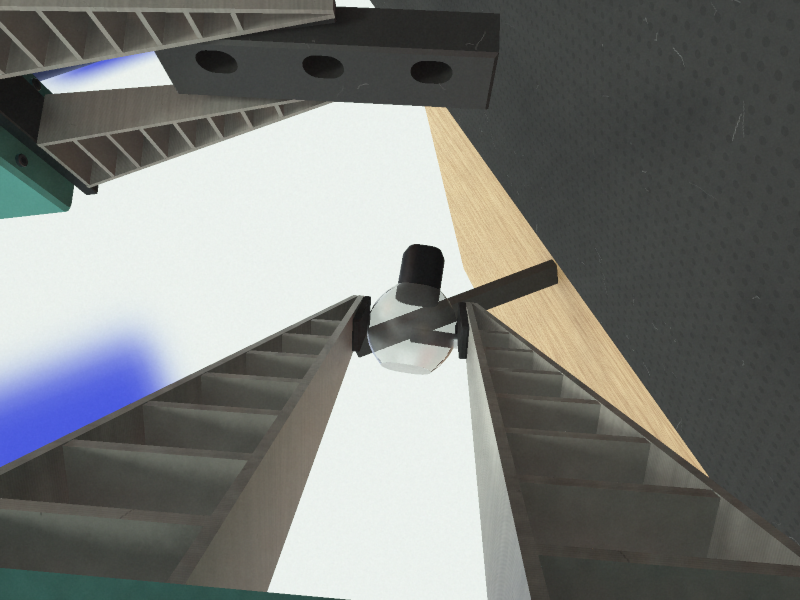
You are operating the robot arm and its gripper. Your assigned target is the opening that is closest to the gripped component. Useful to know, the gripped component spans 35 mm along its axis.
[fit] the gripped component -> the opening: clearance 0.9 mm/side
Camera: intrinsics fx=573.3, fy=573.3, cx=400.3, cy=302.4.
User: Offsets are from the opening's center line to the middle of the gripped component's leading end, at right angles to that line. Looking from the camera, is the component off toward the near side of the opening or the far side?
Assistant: Near side
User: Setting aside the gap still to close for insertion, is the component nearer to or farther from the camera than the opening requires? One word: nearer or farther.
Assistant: nearer
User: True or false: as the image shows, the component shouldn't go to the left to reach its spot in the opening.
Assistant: False
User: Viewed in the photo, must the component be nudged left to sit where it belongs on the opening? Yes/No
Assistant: Yes
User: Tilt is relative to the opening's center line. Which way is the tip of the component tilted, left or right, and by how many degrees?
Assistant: Right, 5 degrees
